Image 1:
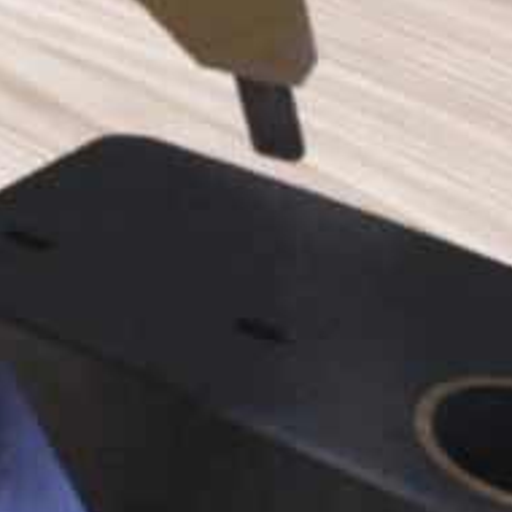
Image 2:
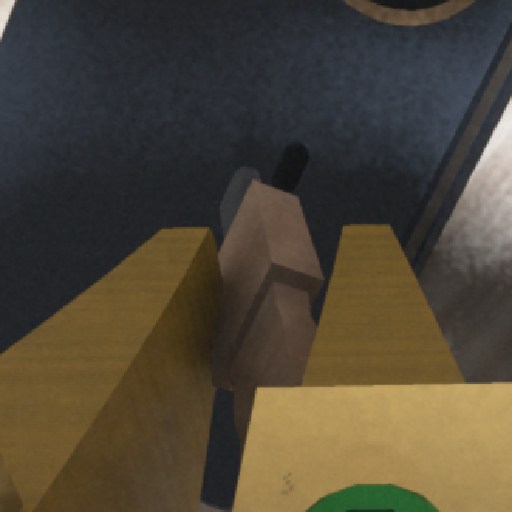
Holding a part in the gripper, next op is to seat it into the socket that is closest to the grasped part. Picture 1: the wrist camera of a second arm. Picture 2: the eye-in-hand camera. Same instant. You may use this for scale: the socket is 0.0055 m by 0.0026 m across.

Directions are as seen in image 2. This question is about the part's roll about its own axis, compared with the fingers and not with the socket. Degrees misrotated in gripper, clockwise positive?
+30°
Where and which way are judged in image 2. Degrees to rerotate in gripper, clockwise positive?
-30°
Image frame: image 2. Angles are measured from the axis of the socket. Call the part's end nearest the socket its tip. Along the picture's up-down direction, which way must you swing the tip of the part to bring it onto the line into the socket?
Downward
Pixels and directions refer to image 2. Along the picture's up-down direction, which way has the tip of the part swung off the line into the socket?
Upward
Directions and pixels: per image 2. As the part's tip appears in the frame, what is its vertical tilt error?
Tip tilted up
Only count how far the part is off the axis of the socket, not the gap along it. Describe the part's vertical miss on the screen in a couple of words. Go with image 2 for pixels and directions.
Too far down
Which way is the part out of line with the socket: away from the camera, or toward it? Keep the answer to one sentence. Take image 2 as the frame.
It is out of line toward the camera.
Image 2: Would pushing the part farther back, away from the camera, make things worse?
No
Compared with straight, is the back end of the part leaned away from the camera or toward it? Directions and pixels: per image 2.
Toward the camera
